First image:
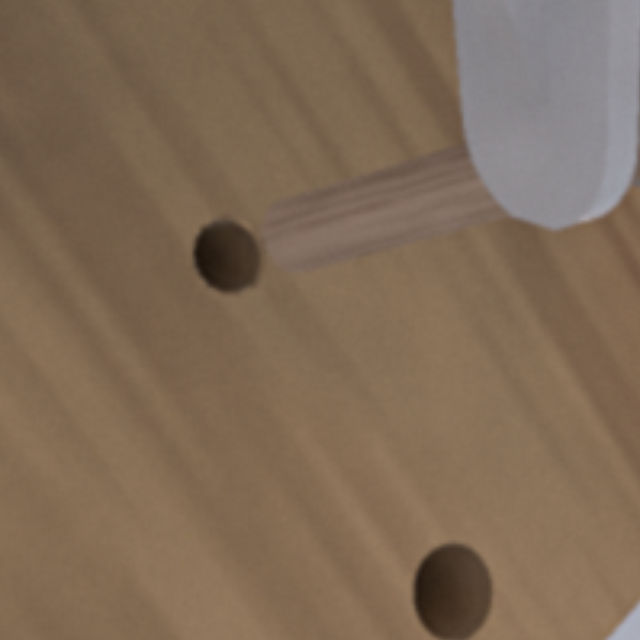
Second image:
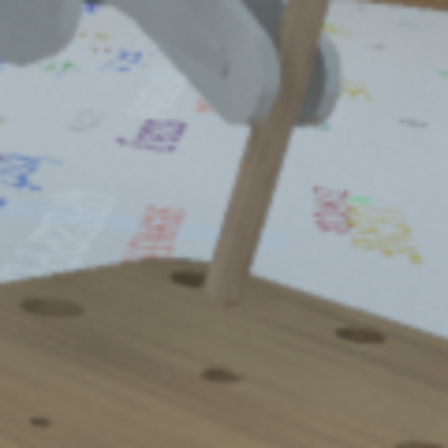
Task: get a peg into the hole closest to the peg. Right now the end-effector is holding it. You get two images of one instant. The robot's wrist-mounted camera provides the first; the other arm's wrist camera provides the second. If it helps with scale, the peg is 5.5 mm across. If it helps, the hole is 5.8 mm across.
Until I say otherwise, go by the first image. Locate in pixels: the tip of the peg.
(288, 237)

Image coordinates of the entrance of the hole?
(229, 255)

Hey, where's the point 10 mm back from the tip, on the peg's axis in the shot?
(388, 208)

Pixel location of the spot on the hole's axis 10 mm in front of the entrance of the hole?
(300, 234)

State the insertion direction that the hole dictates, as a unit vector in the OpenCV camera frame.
[-0.69, 0.14, 0.71]

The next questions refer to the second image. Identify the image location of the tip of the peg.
(220, 299)

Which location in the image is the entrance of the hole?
(220, 374)

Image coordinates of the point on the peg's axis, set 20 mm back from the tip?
(264, 154)

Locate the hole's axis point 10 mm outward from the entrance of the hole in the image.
(230, 304)

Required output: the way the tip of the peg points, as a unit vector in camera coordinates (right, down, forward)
[-0.27, 0.96, 0.11]

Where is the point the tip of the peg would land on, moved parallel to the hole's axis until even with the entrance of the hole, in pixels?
(210, 375)

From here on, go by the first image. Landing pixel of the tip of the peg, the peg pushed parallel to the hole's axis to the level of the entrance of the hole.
(211, 260)

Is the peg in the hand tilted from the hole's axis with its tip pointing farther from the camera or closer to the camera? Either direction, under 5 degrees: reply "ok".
Closer

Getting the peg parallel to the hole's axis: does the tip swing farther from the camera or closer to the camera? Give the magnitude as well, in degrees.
11.5 degrees farther

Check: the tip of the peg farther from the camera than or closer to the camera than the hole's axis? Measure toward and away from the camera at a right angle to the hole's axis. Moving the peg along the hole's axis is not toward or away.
Closer

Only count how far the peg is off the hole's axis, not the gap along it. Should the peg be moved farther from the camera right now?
Yes

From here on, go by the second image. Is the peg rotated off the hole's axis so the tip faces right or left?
Left

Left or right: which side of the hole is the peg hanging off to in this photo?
left
